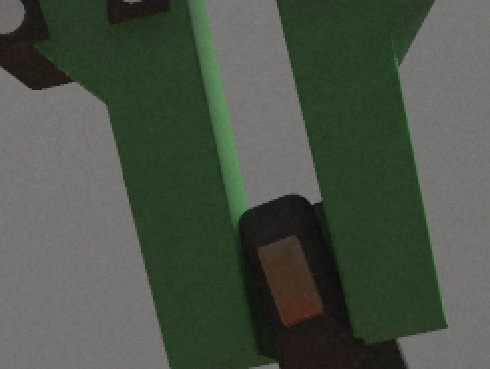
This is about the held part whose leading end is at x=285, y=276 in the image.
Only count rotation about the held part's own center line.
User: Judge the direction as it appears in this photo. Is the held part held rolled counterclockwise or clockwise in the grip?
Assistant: Counterclockwise
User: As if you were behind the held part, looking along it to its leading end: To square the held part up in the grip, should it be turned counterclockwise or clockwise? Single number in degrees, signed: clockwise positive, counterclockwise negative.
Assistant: -8.2
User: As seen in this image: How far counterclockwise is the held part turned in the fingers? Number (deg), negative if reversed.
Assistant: 8.2
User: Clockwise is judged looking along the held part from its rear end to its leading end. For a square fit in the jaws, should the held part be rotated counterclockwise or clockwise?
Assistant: Counterclockwise
